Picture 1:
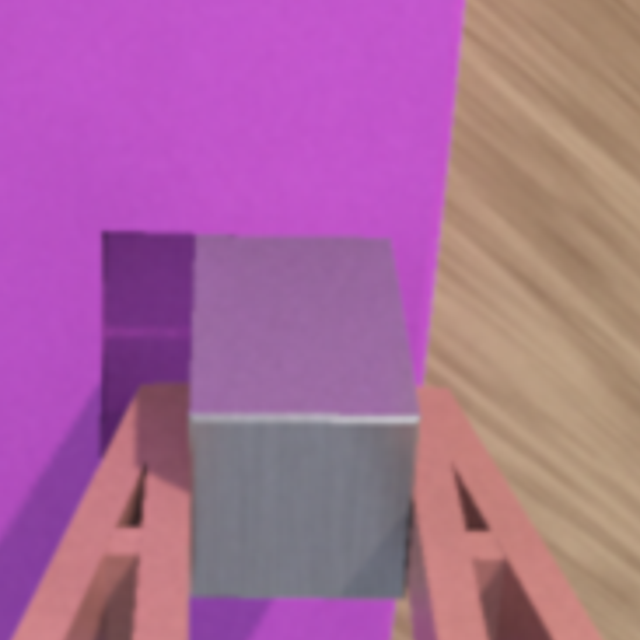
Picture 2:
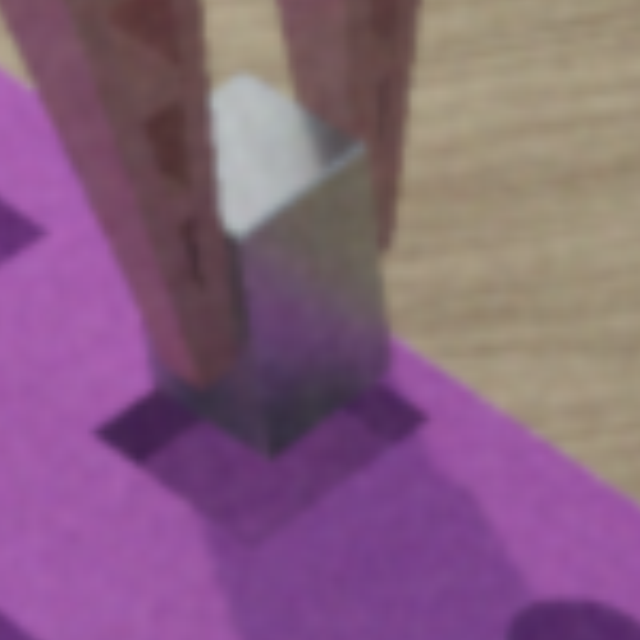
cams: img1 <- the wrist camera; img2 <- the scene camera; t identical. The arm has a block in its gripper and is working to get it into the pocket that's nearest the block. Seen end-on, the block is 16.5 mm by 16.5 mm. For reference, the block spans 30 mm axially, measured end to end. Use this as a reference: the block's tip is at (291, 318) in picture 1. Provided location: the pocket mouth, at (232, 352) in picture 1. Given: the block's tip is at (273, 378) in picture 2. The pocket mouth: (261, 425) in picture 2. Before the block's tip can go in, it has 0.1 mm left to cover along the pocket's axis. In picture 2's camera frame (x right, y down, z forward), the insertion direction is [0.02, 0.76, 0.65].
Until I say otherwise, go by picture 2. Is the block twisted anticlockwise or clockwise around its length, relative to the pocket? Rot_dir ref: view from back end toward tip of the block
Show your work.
Across its tip, its midline runs from (211, 425) to (334, 331)
Matched to the pocket, that would run from (208, 424) to (336, 333)
So it's rolled about 2° anticlockwise
Final answer: anticlockwise
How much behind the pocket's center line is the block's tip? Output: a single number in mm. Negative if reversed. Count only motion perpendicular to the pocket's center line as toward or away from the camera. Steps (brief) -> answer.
Picture 2: tip at (273, 378), pocket at (261, 425)
Picture 1: tip at (291, 318), pocket at (232, 352)
Let g be the gap along the axis, d the offset away from picture 2's camera, and s the offset to the right in picture 2
s ≈ 1.8 mm
In picture 2 it looks 4.3 mm out along the axis: 0.71 g + 0.7 d = 4.3
In picture 1 it looks -3.0 mm out along the axis: 0.5 g - 0.68 d + 0.54 s = -3.0
Solving: g = 0.2 mm, d = 6.0 mm
Final answer: 6.0
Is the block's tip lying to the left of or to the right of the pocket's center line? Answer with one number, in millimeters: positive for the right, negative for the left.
1.8
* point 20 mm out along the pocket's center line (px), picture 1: (232, 479)
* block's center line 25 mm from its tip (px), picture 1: (300, 478)
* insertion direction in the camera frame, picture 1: [0.04, -0.62, 0.79]
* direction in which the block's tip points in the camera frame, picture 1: [0.04, -0.62, 0.79]
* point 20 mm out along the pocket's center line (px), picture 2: (238, 273)
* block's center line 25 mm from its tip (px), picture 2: (245, 187)
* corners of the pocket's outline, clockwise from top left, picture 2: (89, 432), (270, 305), (433, 417), (251, 550)
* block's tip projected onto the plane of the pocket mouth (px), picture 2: (273, 379)
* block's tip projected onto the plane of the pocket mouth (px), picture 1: (290, 317)
